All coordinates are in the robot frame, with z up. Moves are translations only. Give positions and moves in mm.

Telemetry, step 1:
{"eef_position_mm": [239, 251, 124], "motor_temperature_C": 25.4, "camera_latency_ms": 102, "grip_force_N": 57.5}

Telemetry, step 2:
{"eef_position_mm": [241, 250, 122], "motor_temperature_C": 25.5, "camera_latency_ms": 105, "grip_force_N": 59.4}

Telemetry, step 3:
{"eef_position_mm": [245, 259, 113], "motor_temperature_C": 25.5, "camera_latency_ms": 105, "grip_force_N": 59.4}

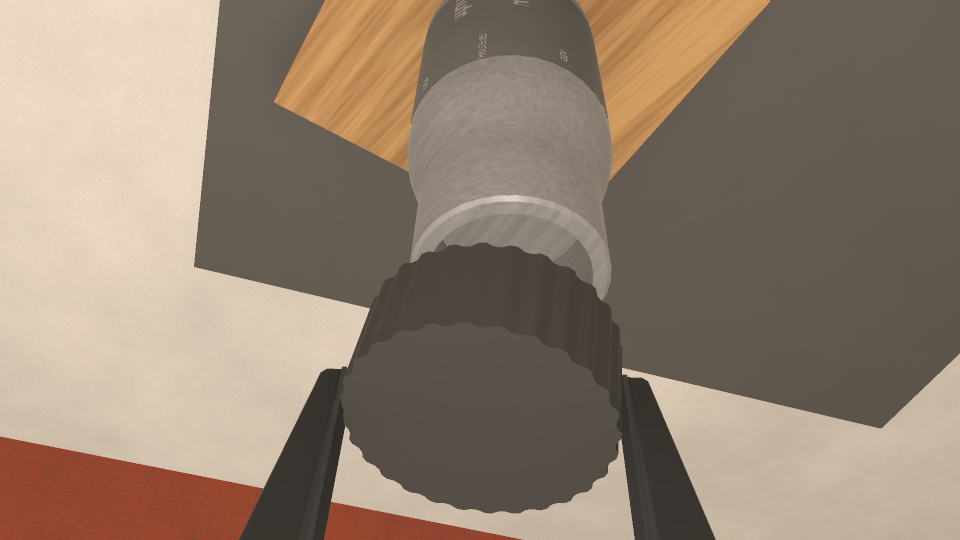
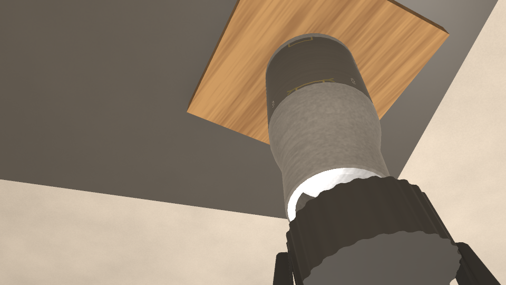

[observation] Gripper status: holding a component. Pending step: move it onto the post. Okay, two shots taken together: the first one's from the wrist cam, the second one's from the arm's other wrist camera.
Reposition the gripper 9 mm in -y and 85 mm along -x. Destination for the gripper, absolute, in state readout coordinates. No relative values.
[160, 250, 113]
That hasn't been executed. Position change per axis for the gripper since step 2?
[4, 9, -9]
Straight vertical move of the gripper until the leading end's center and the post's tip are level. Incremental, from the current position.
[0, 0, -12]
